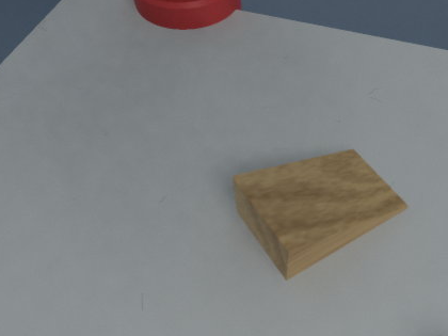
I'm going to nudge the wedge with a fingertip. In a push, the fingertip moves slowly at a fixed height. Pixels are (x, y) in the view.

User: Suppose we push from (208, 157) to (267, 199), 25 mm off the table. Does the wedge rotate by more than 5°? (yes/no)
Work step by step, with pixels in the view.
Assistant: In the view, it goes mostly right.
The center of mass is at (307, 208). Projected to the push's height, it's at (309, 195).
The push's line passes below the center of mass.
Pushing right, below the center of mass, turns it counterclockwise.
Answer: yes
